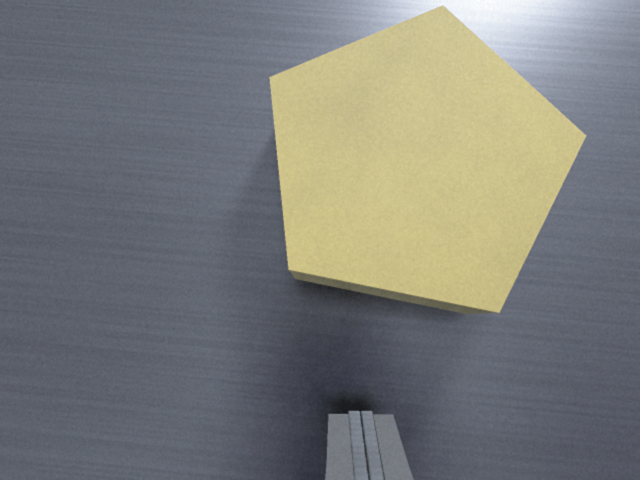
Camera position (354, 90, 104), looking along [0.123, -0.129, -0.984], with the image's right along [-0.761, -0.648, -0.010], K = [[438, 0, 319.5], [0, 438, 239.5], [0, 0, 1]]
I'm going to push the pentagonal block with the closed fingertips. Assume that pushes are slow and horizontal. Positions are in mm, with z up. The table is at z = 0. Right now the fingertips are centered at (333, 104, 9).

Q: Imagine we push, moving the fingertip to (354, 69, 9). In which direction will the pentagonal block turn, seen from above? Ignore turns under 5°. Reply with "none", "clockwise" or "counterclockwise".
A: none
